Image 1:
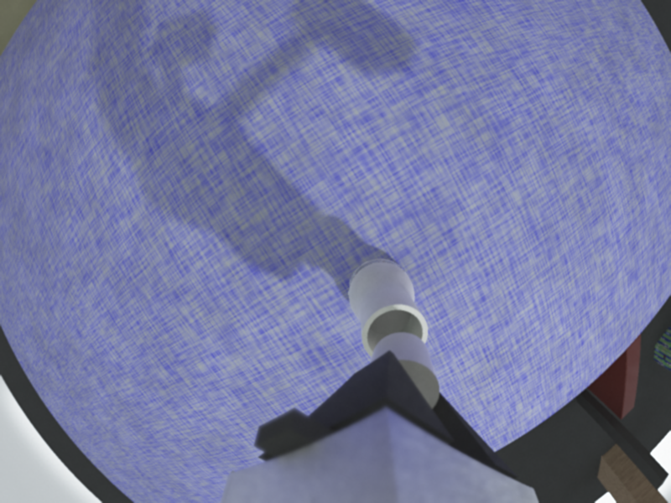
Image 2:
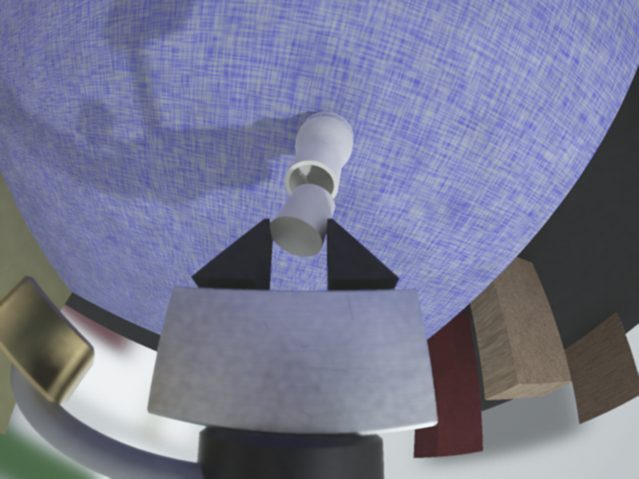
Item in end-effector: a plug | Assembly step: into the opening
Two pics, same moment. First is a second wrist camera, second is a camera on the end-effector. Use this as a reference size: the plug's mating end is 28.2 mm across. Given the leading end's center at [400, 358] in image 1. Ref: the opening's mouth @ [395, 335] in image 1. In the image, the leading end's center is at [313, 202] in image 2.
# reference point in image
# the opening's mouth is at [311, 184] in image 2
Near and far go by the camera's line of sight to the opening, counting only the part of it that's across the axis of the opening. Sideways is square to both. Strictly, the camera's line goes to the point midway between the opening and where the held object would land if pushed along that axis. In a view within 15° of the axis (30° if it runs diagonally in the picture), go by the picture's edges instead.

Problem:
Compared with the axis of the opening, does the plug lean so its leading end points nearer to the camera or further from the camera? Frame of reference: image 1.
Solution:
further
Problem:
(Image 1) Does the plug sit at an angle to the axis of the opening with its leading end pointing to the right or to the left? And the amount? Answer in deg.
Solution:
right, 8°
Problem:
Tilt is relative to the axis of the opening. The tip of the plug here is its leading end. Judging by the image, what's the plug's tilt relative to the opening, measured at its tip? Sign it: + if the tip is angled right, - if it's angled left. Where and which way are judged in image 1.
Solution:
8°
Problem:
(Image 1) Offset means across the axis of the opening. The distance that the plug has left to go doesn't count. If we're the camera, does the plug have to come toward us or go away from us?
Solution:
toward us
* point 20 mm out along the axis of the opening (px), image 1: [401, 355]
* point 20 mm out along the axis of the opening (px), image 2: [305, 203]
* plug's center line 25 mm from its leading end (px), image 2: [298, 231]
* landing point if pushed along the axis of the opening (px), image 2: [316, 188]
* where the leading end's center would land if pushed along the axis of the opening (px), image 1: [396, 343]
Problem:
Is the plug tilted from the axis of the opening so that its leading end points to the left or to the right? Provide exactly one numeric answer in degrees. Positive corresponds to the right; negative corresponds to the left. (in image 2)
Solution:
8
